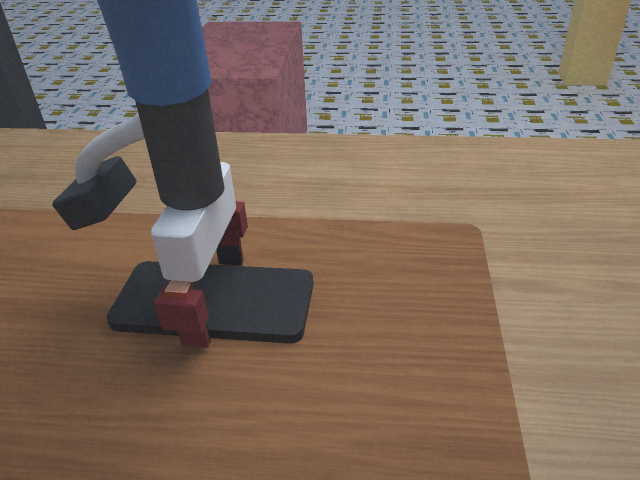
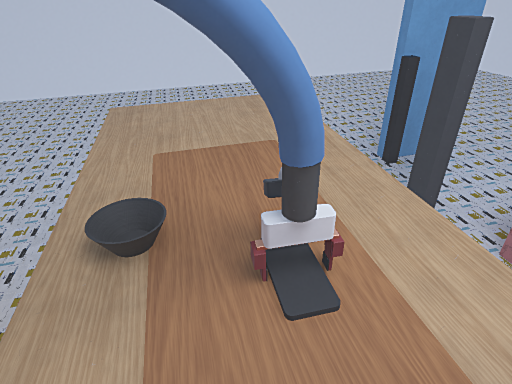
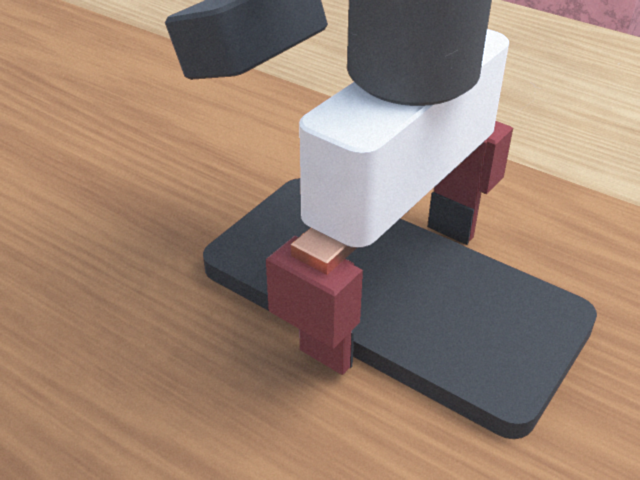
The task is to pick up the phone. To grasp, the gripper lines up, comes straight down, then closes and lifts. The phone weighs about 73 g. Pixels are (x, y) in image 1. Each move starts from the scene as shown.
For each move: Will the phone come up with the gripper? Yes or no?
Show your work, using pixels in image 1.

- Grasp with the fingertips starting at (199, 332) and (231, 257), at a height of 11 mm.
Way in: clear.
Between the pads: nothing. They close 2 mm short of it.
Answer: No

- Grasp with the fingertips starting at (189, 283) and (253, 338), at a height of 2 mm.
Way in: a finger hits the phone at (197, 270).
Answer: No

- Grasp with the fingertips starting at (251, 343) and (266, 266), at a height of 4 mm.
Way in: clear.
The fingers overlap it by 5 mm from their tips.
Width at the pads: 71 mm
Once gripped, the pads press on it head-on.
Weight: about 73 g
Center of mass: (213, 299), 35 mm horizontally from the middle of where it's gripped
The pads can hold that.
Answer: Yes

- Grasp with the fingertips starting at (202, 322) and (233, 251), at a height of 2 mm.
Way in: a finger hits the phone at (187, 315).
Answer: No
